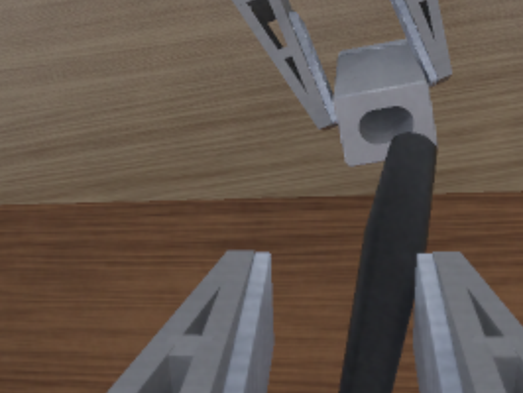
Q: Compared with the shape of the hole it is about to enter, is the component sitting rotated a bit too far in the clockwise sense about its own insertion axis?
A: Yes

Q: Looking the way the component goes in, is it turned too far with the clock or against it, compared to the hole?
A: With it

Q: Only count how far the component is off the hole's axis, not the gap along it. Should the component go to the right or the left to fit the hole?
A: It should go to the left.

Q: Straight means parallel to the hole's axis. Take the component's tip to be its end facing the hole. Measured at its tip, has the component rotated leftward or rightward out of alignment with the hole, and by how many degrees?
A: Rightward, 10°

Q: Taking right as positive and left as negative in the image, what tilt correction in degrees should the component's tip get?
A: -10°

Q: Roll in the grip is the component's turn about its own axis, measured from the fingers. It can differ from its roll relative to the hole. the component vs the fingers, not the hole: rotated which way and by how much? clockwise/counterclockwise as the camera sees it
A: clockwise, 9°

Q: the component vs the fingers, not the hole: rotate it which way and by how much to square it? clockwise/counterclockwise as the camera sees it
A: counterclockwise, 9°

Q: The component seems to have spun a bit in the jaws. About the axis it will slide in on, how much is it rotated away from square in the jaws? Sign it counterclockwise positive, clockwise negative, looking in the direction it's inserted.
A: -9°
